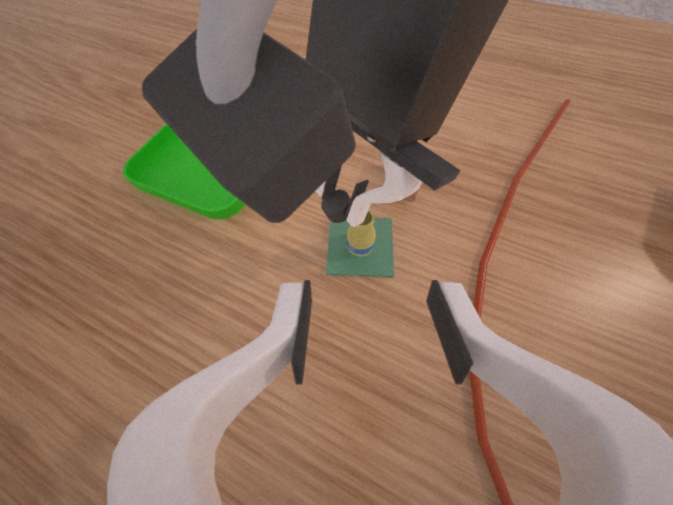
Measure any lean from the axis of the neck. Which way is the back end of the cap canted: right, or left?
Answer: It's canted left.

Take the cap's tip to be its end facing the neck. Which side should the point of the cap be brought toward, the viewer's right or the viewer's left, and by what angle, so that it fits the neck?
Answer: The viewer's left, 19°

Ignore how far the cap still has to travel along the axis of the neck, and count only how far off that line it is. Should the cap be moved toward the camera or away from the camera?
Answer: toward the camera

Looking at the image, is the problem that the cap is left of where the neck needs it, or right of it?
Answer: It's left of it.

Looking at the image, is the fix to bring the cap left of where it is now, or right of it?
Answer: The fix is to bring it right.
